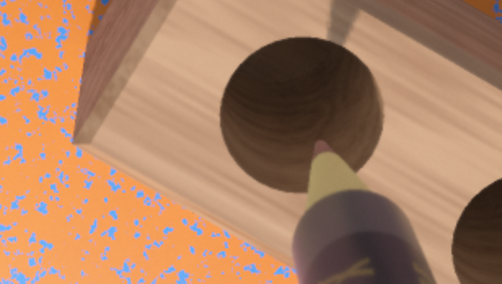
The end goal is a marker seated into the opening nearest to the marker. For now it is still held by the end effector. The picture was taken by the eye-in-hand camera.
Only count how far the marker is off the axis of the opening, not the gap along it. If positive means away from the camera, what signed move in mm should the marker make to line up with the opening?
-1.5 mm
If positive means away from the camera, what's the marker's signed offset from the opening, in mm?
+1.5 mm
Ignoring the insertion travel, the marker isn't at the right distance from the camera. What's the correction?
Bring it closer to the camera.
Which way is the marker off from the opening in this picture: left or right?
right
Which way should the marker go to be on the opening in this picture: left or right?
left
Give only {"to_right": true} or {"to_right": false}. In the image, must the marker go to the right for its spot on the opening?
{"to_right": false}
